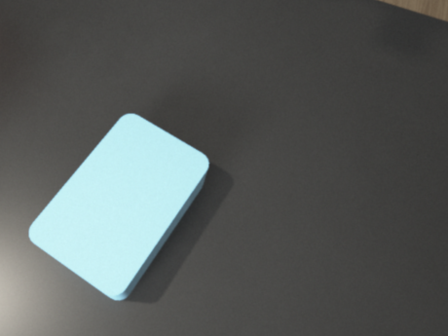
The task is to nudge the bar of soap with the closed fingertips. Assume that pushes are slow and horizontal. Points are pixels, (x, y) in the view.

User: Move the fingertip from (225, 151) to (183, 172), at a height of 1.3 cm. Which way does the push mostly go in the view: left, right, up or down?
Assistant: left

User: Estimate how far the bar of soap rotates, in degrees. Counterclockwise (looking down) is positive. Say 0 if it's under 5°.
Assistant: 0
